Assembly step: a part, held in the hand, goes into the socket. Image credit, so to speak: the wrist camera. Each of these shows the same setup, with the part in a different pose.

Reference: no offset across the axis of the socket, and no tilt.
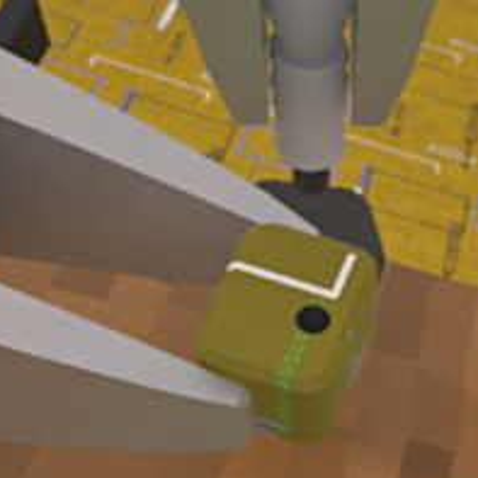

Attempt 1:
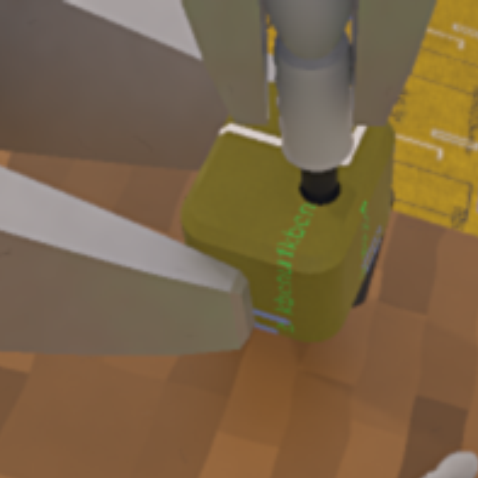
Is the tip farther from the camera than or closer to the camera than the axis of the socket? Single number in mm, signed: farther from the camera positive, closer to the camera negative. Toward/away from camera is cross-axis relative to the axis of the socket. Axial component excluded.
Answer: 1.1
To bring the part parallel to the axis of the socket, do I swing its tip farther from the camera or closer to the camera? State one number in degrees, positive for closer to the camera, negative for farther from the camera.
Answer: 0

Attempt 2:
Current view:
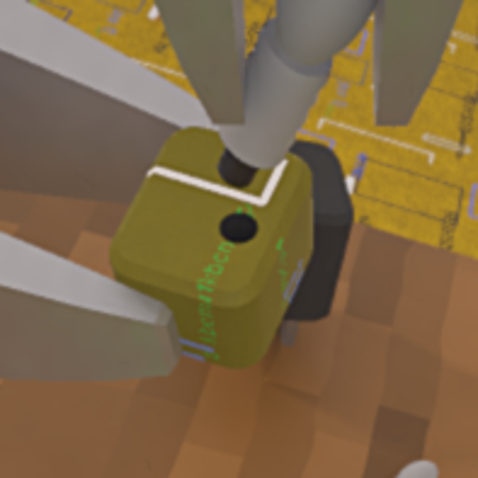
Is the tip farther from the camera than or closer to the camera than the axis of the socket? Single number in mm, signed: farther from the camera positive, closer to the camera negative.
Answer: -2.6

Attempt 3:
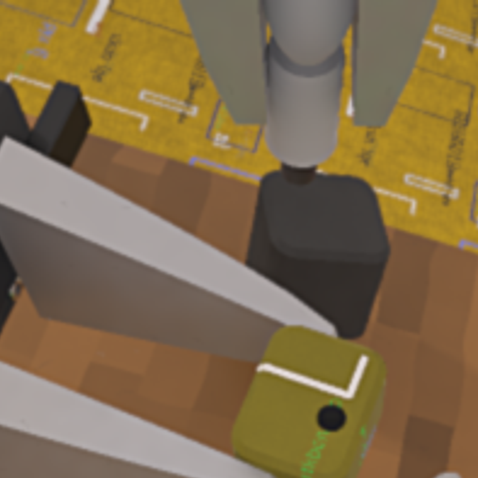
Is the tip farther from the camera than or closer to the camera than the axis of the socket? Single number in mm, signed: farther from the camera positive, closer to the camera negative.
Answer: 4.9
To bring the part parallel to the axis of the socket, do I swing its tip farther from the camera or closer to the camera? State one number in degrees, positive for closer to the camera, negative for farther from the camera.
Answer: 0

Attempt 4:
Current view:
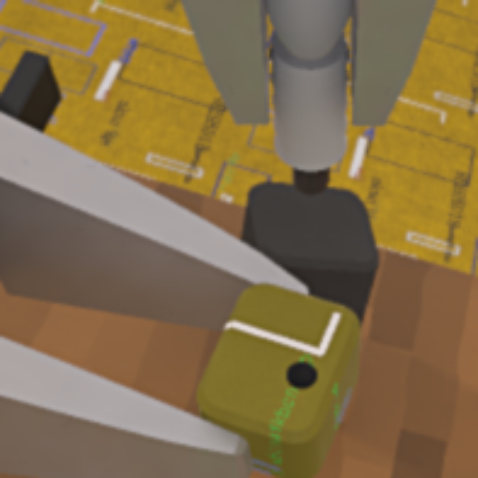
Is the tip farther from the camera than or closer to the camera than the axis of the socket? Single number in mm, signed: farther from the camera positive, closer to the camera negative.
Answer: -2.1
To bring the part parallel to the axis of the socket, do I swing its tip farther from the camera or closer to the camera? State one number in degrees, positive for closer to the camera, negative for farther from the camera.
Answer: -3

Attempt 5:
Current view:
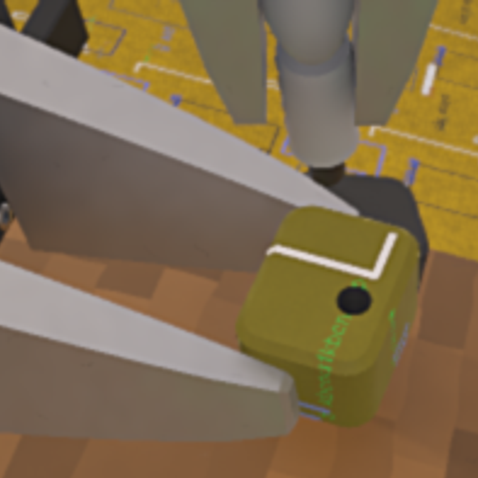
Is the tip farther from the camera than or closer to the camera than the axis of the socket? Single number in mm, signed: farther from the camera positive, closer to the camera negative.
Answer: 0.4
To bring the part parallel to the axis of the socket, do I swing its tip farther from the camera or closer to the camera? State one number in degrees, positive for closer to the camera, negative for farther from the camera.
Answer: 5

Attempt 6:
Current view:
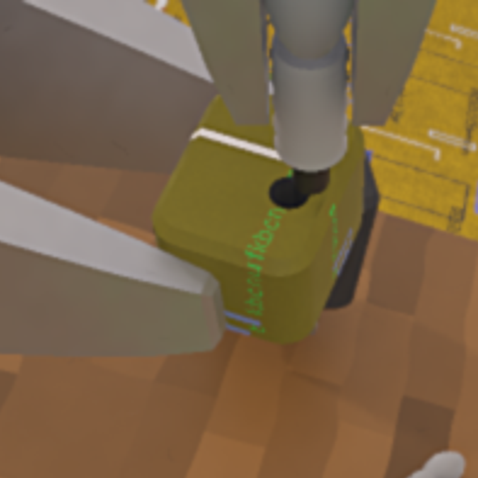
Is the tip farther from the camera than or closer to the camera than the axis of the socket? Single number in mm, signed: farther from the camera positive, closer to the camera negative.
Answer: -0.4
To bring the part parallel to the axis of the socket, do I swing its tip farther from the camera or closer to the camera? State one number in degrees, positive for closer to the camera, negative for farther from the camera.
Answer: 0

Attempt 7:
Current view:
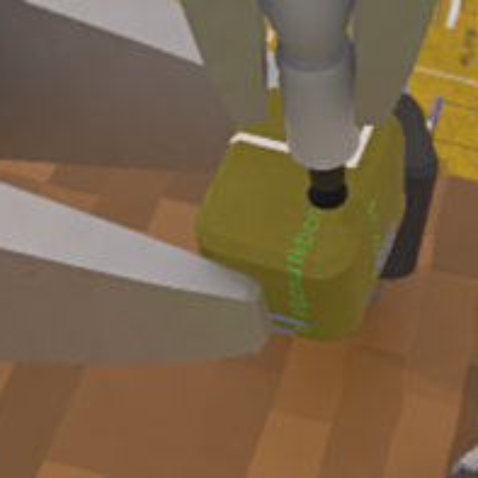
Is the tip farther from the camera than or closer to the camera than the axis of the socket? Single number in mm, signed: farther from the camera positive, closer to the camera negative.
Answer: -0.1
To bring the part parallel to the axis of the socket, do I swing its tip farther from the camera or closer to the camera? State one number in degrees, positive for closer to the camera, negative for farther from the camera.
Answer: 0
